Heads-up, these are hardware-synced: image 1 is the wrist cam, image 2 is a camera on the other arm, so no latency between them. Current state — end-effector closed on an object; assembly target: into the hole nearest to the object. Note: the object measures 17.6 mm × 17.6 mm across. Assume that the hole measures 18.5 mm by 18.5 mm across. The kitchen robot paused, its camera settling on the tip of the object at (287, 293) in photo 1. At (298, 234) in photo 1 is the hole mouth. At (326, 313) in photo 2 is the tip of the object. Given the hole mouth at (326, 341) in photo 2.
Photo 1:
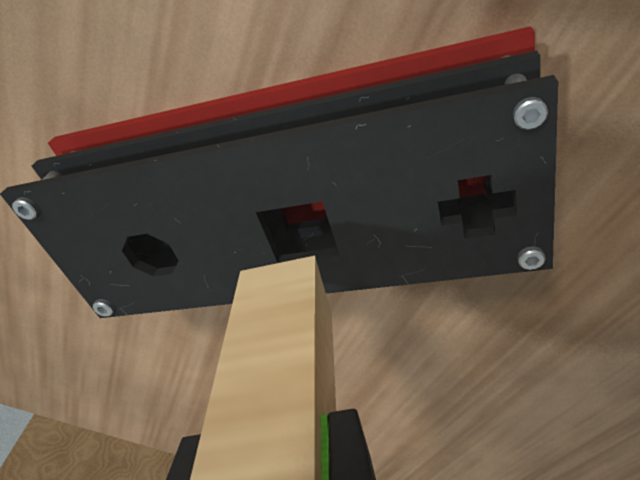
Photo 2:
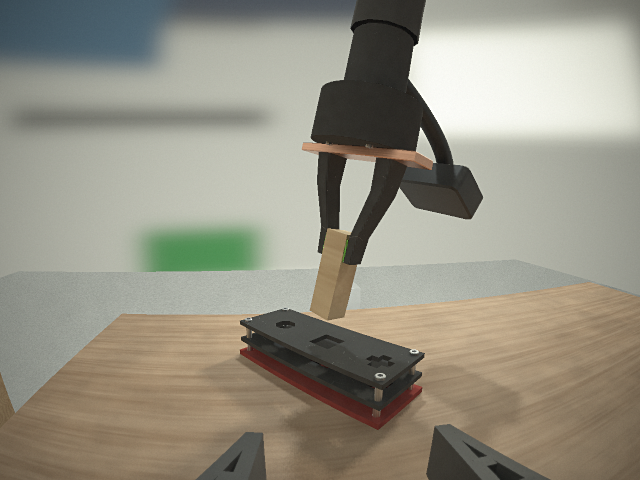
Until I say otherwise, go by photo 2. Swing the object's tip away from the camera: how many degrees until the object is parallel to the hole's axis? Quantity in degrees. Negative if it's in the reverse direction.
-1

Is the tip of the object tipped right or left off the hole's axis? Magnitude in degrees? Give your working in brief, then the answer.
Tip at (326, 313)
50 mm back along its center line: (343, 245)
If it were straight, that would be at (327, 243)
The difference has a component of 15.4 px right
At about 1.5 px/mm, that's 15.4 / 1.5 = 10.3 mm
Its tail end leans asin(10.3 / 50) = 12° that way, so its tip points left
Answer: Left, 12°

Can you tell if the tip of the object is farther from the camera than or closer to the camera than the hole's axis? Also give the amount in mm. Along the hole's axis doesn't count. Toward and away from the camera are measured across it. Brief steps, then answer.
Photo 2: tip at (326, 313), hole at (326, 341)
Photo 1: tip at (287, 293), hole at (298, 234)
Let g be the gap along the axis, d the offset away from photo 2's camera, and s the offset to the right in photo 2
s ≈ -0.3 mm
In photo 2 it looks 19.3 mm out along the axis: 0.91 g + 0.42 d = 19.3
In photo 1 it looks 0.7 mm across the axis (right is positive): -0.94 d + 0.34 s = 0.7
Solving: g = 21.6 mm, d = -0.9 mm
Answer: Closer, 0.9 mm
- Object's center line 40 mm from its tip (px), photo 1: (275, 438)
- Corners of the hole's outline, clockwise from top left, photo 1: (255, 212), (322, 201), (339, 255), (277, 263)
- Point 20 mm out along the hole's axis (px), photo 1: (286, 286)
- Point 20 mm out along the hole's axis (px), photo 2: (327, 315)
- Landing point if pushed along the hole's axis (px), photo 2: (326, 341)
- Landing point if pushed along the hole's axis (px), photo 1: (300, 236)
